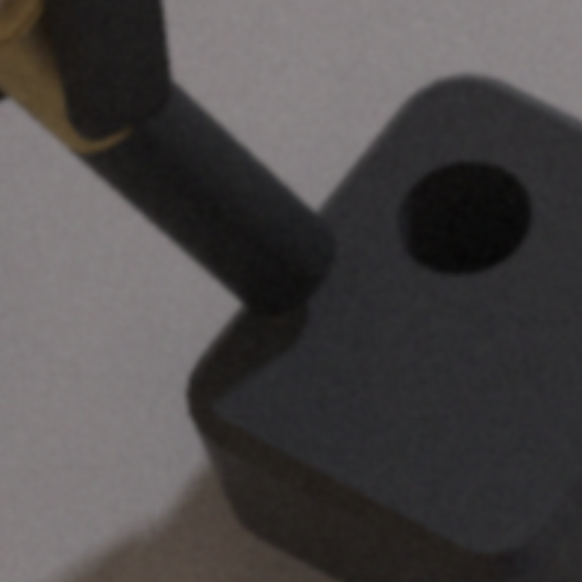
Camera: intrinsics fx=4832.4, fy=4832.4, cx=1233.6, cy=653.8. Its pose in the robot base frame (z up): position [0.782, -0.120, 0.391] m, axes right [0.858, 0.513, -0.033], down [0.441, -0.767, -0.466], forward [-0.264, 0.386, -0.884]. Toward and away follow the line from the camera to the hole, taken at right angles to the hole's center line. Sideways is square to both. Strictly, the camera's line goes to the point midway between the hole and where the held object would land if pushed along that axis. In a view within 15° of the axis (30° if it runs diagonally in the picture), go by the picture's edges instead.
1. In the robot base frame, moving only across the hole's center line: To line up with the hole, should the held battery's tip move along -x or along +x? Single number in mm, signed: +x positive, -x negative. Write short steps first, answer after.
Move right ≈ 16.3 mm, along [0.62, 0.78, 0.00]
Move to the far side ≈ 0.4 mm, along [-0.78, 0.62, 0.00]
x: 16.3 × 0.62 + 0.4 × -0.78 = 9.8 mm
Final answer: +9.8

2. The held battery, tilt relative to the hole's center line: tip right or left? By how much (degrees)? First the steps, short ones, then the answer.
Tip at [288, 266]
30 mm back along its center line: [93, 89]
If it were straight, that would be at [215, 76]
The difference has a component of 121.2 px left
At about 11.97 px/mm, that's 121.2 / 11.97 = 10.1 mm
Its top leans asin(10.1 / 30) = 20° that way, so its tip points right
Final answer: 20° right

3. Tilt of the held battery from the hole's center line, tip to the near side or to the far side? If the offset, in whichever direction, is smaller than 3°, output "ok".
Near side

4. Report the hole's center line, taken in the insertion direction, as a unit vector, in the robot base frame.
[0.00, 0.00, -1.00]

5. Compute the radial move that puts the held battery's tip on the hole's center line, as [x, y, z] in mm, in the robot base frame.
[9.8, 13.0, 0.0]
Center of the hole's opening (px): [464, 218]
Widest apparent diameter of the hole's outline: 137 px
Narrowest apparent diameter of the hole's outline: 112 px
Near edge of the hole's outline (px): [483, 271]
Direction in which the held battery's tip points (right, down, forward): [0.40, 0.44, 0.81]
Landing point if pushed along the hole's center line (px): [293, 278]
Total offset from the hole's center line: 16.3 mm
